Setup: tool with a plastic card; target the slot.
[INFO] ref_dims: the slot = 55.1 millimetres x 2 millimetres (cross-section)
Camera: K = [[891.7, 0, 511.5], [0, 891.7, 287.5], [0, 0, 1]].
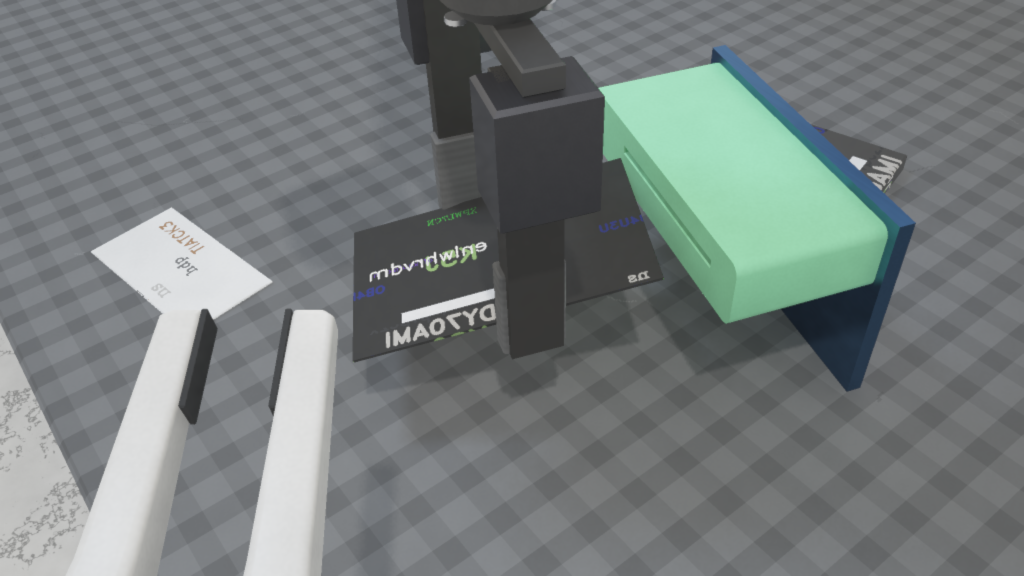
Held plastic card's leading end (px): (641, 213)

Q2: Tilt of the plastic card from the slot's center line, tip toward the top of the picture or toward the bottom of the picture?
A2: Up

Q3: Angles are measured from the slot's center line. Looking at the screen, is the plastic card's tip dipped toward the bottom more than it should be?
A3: No

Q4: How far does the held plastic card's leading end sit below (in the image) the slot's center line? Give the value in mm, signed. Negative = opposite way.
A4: 1.7

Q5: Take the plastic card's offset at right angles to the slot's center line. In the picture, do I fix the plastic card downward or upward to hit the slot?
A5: Fix it upward in the picture.

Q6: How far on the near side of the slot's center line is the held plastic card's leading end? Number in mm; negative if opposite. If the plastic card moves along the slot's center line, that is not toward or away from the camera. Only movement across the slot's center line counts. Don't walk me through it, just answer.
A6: -5.2

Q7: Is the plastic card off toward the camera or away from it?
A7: away
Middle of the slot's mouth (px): (663, 202)
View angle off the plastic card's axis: 86°
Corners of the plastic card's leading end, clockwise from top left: (621, 160), (662, 273), (663, 276), (622, 162)

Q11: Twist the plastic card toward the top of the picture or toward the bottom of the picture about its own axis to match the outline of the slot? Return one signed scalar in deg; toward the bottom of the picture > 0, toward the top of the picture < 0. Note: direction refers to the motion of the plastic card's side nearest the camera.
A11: 0

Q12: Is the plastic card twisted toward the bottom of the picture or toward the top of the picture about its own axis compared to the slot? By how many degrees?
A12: 0°

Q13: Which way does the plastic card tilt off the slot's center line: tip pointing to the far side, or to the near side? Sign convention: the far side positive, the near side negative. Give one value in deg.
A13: -16

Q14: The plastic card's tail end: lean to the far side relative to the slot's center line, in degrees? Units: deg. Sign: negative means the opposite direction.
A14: 16
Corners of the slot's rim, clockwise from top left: (625, 147), (709, 259), (708, 265), (624, 153)
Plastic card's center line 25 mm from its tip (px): (555, 237)
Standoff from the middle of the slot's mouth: 5.4 mm
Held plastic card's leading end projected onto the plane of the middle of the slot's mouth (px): (658, 209)
